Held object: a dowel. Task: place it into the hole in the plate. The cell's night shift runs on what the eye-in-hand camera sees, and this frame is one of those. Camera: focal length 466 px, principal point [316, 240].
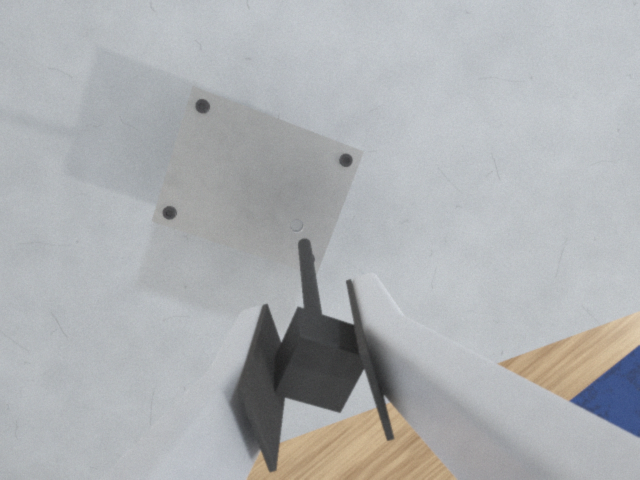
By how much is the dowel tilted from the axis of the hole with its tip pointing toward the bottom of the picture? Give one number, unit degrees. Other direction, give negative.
-9

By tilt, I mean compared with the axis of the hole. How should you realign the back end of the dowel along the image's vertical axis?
Tilt it up

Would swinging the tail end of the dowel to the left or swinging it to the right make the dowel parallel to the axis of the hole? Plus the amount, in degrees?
1° right

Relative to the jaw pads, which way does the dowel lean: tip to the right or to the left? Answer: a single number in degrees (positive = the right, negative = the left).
-1

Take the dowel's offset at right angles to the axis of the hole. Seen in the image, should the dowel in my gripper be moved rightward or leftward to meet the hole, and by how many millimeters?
Leftward, 1 mm

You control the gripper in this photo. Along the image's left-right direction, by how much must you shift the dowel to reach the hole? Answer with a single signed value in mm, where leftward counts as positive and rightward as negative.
+1 mm

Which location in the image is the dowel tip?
[304, 244]

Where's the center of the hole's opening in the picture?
[296, 226]

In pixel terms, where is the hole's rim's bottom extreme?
[296, 232]

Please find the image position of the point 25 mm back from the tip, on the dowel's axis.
[308, 279]

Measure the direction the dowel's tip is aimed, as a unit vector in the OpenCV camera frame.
[-0.07, -0.38, 0.92]

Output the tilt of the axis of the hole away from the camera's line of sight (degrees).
12

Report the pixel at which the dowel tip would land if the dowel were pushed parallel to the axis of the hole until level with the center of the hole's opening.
[299, 225]

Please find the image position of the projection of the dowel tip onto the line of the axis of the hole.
[301, 245]

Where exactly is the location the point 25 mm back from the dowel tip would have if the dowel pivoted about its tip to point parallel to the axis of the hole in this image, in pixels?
[310, 266]
